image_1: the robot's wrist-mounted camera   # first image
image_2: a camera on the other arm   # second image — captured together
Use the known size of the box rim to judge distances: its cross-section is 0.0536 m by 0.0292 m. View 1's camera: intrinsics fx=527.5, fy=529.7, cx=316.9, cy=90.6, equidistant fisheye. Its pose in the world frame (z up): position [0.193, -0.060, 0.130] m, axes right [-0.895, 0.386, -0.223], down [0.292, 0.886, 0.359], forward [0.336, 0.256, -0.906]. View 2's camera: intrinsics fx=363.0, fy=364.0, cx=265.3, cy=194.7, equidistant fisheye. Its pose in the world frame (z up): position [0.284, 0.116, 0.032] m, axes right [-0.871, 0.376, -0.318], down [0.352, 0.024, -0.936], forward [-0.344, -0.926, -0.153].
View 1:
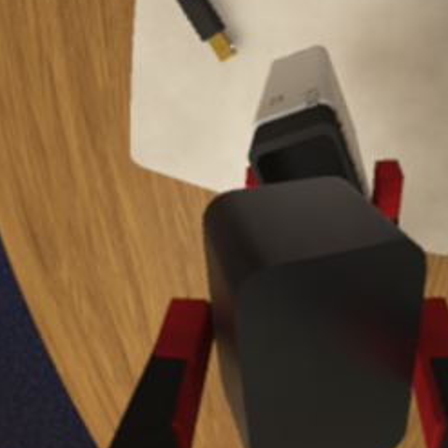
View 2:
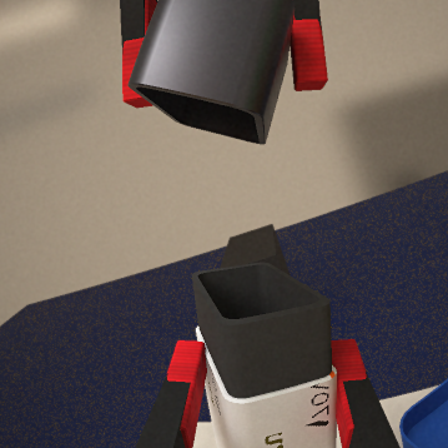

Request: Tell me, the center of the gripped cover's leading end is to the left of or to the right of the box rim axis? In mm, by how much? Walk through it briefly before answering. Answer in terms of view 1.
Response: Leading end at [284, 298], box rim at [316, 208]
Gap along the axis ≈ 50.6 mm
Pushed straight on, it lands at [290, 199]
Its miss has a component of 26.3 px to the left
Scale that way ≈ 3.13 px/mm
Offset = 26.3 / 3.13 = 8.4 mm
Answer: left, 8.4 mm
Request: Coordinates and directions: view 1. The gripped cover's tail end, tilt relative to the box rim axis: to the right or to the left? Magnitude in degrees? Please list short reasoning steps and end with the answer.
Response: Leading end at [284, 298]
30 mm back along its center line: [332, 380]
If it were straight, that would be at [279, 392]
The difference has a component of 53.4 px to the right
At about 5.31 px/mm, that's 53.4 / 5.31 = 10.1 mm
Its tail end leans asin(10.1 / 30) = 20° that way, so its leading end points to the left
Answer: right, 20°
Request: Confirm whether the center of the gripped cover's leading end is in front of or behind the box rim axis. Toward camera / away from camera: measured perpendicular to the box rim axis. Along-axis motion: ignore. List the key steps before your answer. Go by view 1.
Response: View 1: leading end at [284, 298], box rim at [316, 208]
View 2: leading end at [208, 120], box rim at [249, 286]
Let g be the gap along the axis, d the offset away from view 1's camera, and s the offset to the right in view 1
s ≈ -8.4 mm
In view 1 it looks 21.1 mm out along the axis: 0.48 g + 0.88 d + 0.05 s = 21.1
In view 2 it looks 49.4 mm out along the axis: 0.95 g - 0.3 d - 0.03 s = 49.4
Solving: g = 50.7 mm, d = -3.2 mm
Answer: in front
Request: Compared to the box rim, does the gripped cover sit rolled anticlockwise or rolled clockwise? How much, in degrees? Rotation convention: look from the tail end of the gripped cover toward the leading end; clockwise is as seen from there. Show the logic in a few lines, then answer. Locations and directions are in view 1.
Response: Across its leading end, its midline runs from [211, 311] to [353, 283]
Matched to the box rim, that would run from [218, 330] to [350, 263]
So it's rolled about 20° clockwise
Answer: clockwise, 20°
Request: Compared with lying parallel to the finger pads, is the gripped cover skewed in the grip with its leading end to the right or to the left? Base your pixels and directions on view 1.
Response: left
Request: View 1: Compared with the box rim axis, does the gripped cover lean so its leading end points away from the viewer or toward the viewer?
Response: away
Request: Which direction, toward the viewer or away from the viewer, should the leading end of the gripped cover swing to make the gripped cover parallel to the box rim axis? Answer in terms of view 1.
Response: toward
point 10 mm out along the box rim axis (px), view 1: [317, 223]
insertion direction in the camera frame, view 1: [-0.02, -0.27, 0.96]
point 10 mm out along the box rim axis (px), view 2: [246, 253]
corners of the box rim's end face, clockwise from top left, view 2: [190, 272], [266, 261], [336, 303], [221, 327]
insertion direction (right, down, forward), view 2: [0.08, 1.00, 0.06]
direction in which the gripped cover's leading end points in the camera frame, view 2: [-0.26, 0.97, 0.01]
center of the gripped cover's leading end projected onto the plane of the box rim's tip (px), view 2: [223, 284]
